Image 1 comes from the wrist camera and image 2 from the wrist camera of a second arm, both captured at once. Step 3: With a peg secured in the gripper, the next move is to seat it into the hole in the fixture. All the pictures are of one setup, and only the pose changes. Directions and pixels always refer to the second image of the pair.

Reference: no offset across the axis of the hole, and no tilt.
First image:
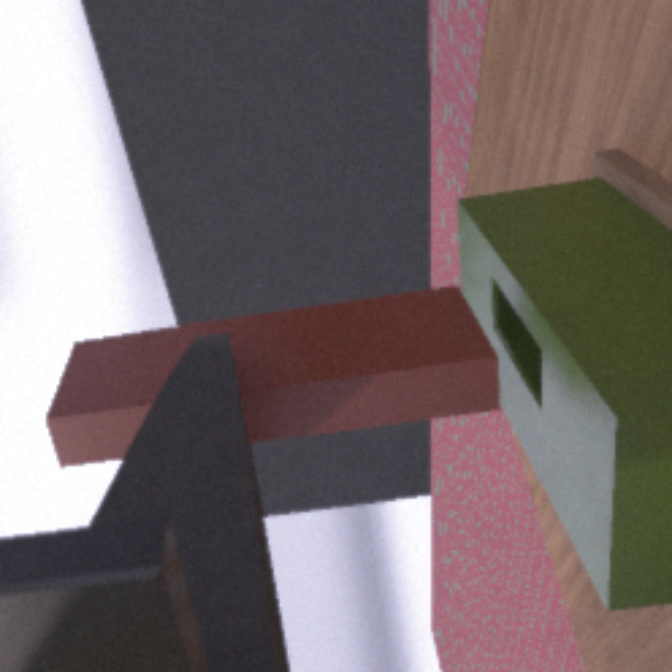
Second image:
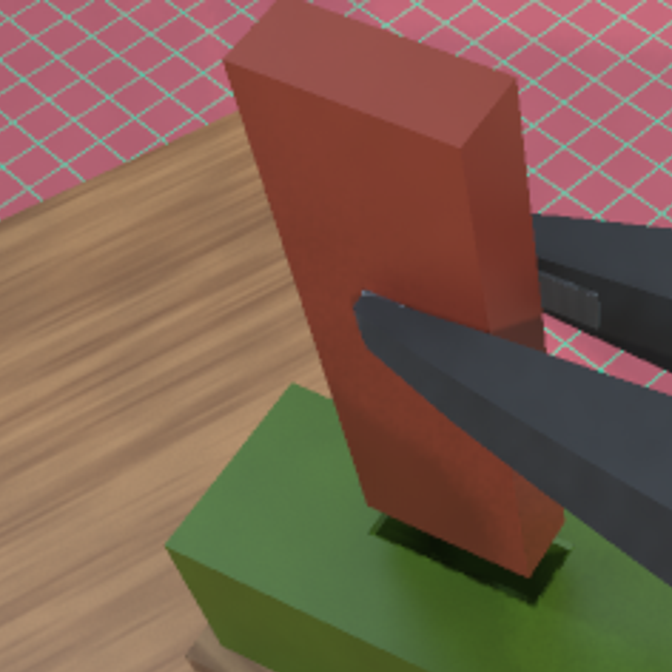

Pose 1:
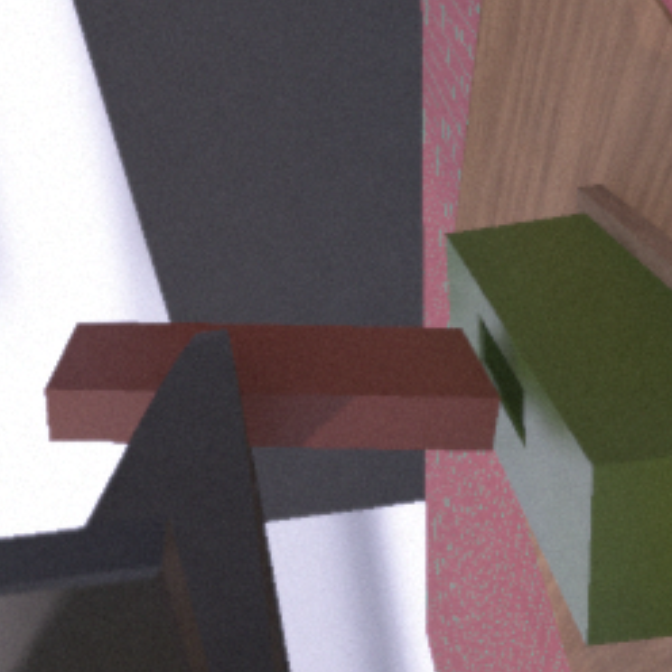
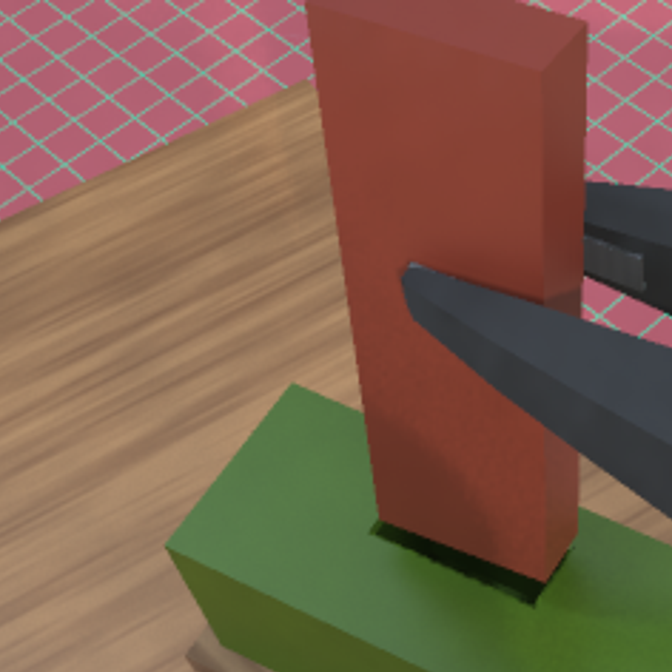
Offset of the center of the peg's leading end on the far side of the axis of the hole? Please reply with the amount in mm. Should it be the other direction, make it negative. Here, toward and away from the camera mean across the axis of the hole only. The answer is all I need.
-1.8

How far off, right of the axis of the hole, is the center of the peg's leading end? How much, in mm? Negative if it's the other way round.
1.9

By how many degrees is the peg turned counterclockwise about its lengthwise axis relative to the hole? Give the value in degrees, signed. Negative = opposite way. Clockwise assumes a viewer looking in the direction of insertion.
3.1

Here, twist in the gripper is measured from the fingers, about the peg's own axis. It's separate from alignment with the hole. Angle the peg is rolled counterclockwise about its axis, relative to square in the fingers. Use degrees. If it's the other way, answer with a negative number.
3.2
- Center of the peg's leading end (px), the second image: [478, 526]

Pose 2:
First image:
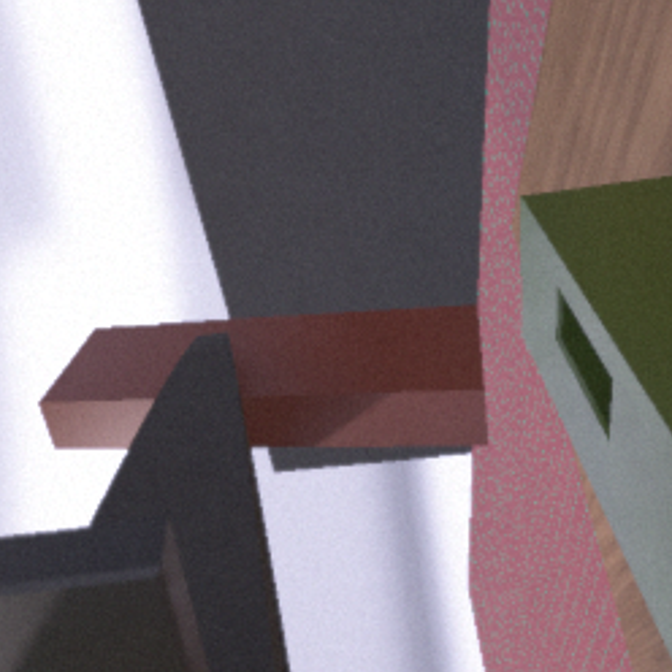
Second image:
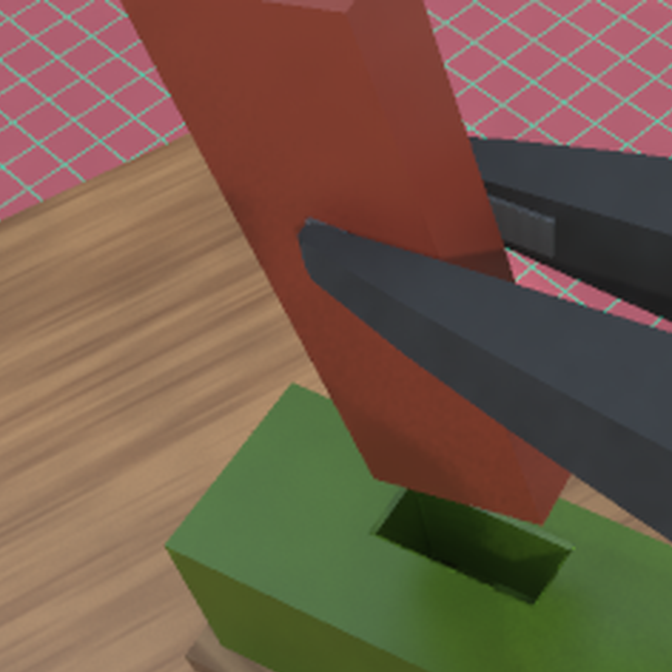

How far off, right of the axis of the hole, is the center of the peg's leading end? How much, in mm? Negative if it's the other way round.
3.1

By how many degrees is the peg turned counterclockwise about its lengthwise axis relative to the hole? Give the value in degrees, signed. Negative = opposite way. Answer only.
3.6

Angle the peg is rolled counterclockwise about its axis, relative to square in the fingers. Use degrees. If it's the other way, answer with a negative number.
-0.2
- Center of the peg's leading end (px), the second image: [473, 472]

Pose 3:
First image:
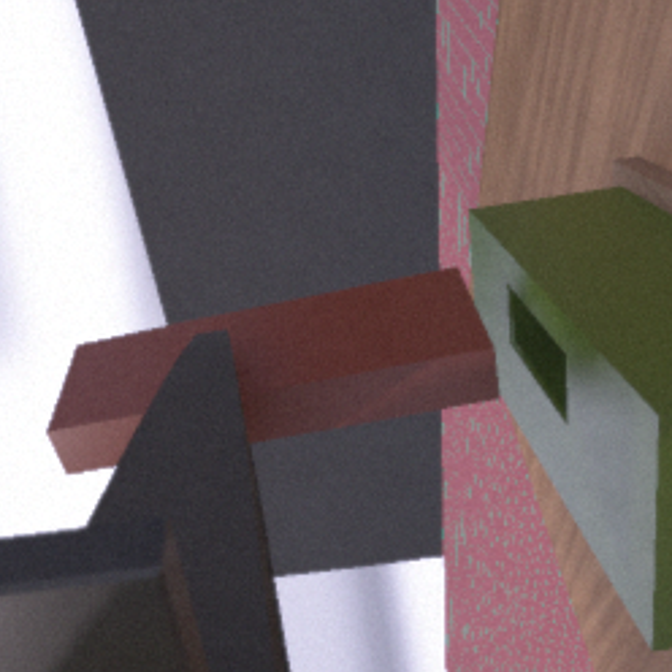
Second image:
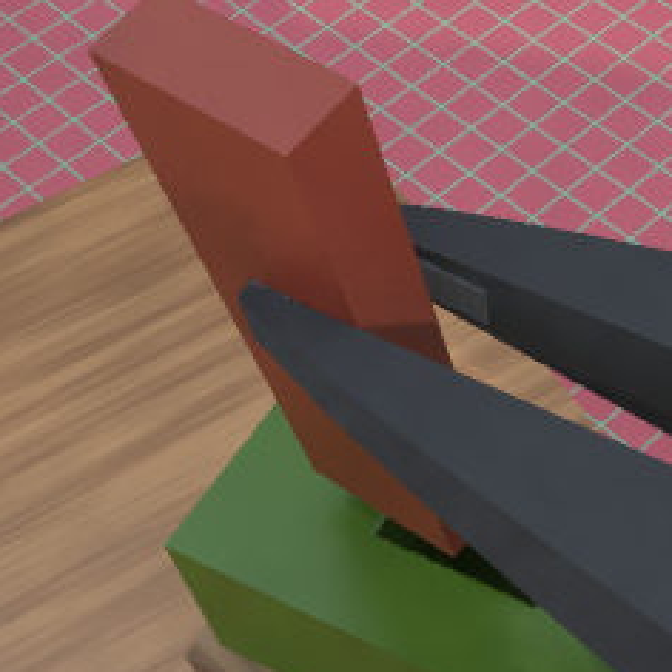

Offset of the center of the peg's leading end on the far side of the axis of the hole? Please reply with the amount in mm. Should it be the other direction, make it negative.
9.3

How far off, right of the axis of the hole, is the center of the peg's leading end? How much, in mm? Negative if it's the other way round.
-9.9

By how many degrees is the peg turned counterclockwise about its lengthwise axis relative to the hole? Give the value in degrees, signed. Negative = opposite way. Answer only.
-8.5

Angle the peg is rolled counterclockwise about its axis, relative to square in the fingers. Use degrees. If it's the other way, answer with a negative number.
-4.3
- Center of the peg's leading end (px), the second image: [405, 487]

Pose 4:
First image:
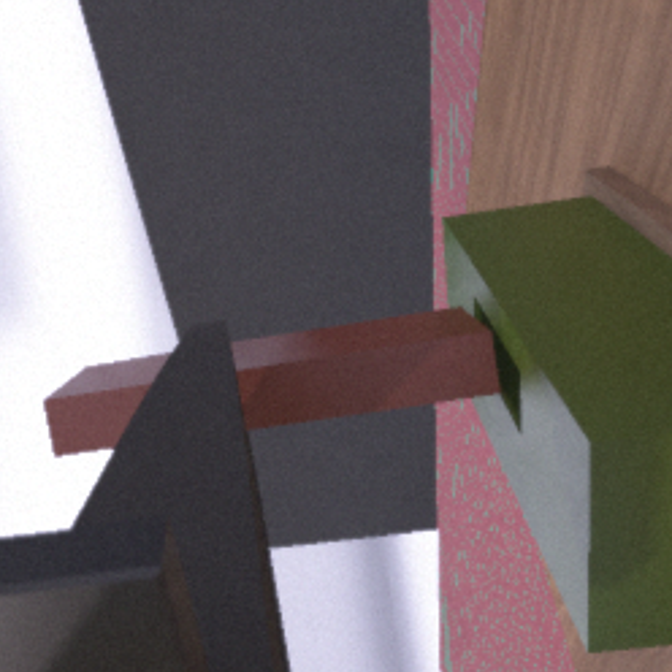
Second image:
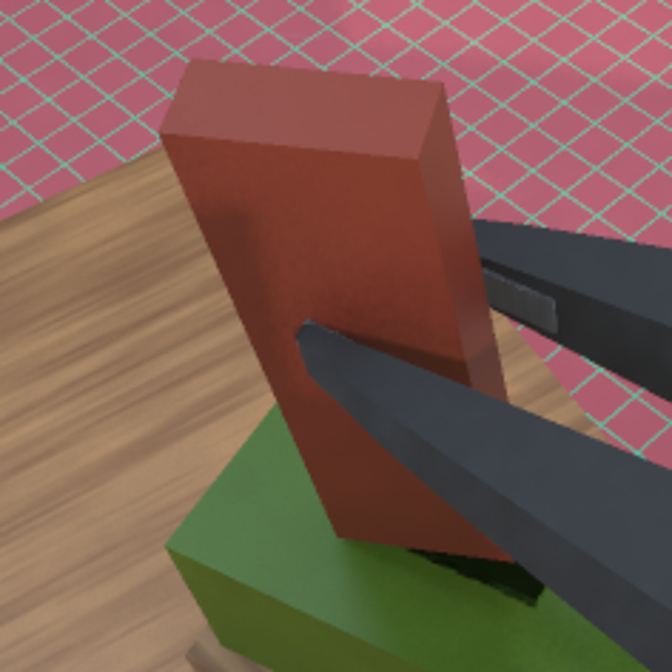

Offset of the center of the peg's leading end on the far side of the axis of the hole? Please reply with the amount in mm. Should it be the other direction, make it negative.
5.2

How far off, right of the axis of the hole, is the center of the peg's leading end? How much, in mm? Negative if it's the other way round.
-6.4

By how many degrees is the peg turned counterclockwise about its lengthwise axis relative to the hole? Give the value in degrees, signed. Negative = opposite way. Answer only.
17.0

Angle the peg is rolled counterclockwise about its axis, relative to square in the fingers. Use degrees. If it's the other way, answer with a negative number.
19.3
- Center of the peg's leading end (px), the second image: [433, 519]
